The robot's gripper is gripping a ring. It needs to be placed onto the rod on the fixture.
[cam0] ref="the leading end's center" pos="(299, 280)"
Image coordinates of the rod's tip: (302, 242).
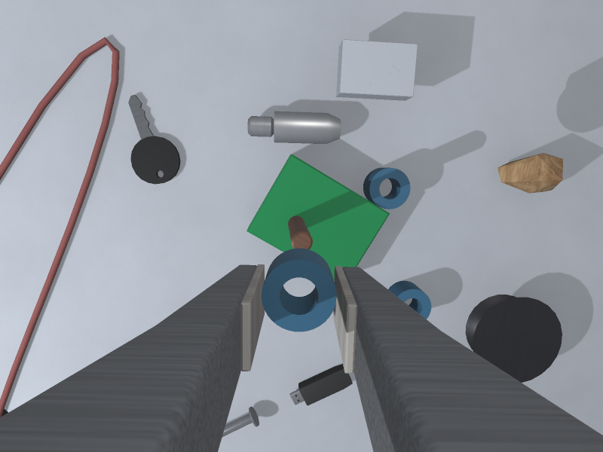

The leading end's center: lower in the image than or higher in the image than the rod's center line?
lower

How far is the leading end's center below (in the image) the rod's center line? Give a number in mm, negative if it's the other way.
+6.9

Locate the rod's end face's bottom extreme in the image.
(302, 250)

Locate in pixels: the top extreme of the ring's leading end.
(299, 248)

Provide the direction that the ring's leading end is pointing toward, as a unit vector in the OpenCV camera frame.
[0.00, -0.16, 0.99]

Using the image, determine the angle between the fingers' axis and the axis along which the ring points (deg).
0

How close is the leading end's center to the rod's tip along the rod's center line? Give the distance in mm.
Hard to tell from nearly end-on: probably 19 to 38 mm. A look from the side would settle it.

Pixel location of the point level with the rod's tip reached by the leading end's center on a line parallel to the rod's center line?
(295, 258)
